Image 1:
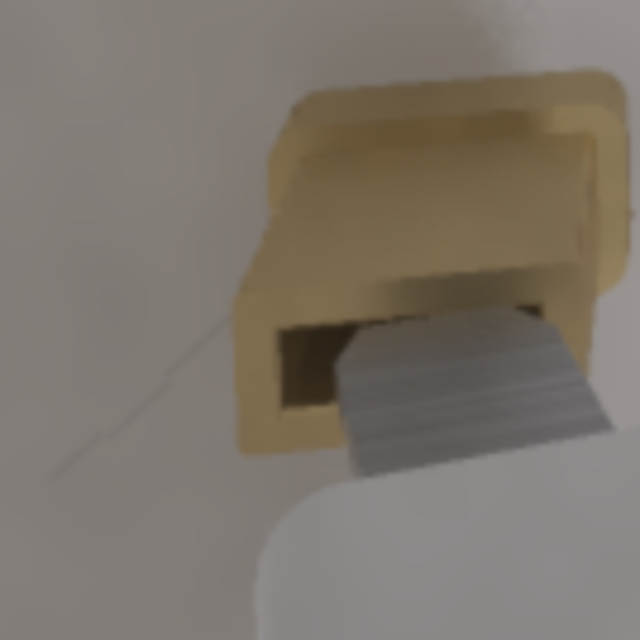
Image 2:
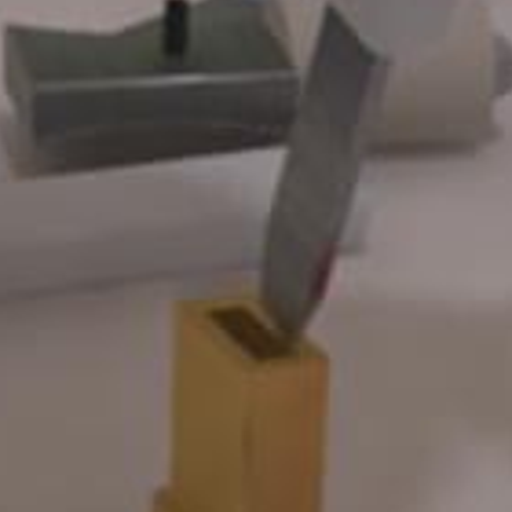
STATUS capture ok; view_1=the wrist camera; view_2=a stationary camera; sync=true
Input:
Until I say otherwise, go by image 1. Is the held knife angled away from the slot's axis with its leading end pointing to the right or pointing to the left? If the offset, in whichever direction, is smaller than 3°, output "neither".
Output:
Left
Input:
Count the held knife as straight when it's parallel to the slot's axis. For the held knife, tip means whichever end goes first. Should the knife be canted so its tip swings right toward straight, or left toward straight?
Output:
Right
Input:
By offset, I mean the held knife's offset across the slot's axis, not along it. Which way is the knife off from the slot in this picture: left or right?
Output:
right
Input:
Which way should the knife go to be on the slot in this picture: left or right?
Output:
left
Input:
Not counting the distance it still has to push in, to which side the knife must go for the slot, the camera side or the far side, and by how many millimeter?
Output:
To the far side, 2.7 mm.
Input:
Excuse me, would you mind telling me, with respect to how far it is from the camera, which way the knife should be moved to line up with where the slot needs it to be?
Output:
Farther from the camera
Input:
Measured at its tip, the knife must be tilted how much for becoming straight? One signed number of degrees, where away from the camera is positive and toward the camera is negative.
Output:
-10°
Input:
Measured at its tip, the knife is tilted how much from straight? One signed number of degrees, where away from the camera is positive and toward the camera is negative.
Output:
+10°
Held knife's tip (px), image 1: [433, 324]
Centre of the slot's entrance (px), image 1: [411, 358]
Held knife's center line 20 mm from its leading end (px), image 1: [474, 428]
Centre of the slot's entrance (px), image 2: [250, 330]
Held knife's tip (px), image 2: [277, 323]
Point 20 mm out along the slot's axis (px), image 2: [257, 153]
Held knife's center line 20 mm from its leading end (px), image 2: [322, 161]
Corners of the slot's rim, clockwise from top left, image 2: [202, 308], [243, 302], [300, 354], [258, 360]
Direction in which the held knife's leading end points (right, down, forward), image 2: [-0.22, 0.76, 0.61]
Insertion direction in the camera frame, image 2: [-0.03, 0.86, 0.51]
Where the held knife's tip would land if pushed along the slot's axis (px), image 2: [277, 332]
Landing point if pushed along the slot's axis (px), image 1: [435, 316]
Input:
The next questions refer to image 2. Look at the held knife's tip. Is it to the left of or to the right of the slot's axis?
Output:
Right
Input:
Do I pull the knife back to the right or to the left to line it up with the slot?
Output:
left
